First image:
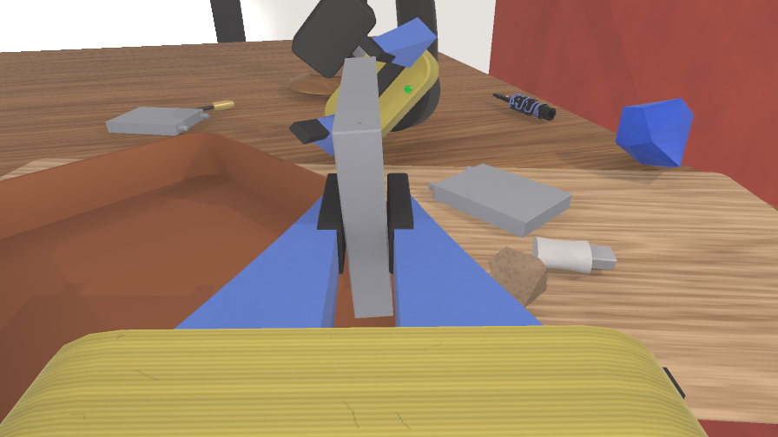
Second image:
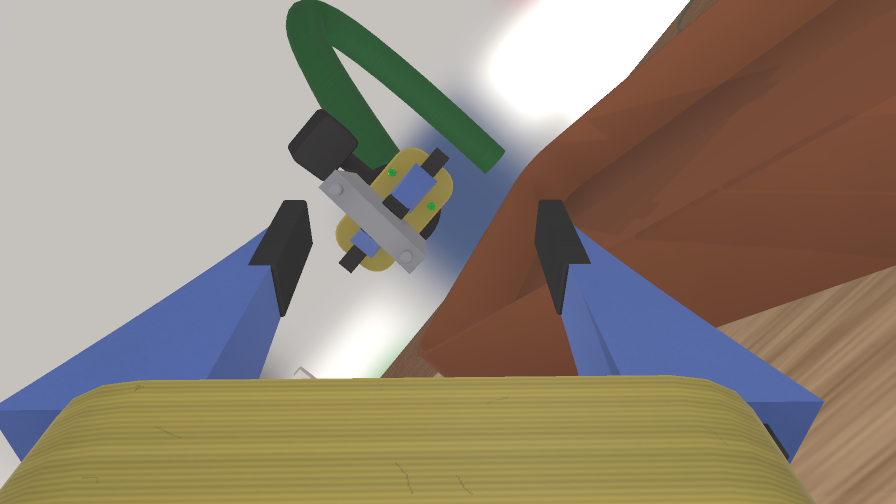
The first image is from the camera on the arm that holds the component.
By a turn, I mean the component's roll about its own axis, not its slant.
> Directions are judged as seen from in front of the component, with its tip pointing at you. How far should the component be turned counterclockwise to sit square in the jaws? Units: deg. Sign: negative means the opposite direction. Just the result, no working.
4
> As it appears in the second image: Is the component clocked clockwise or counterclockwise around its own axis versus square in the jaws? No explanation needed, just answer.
clockwise
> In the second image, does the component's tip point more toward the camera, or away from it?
toward
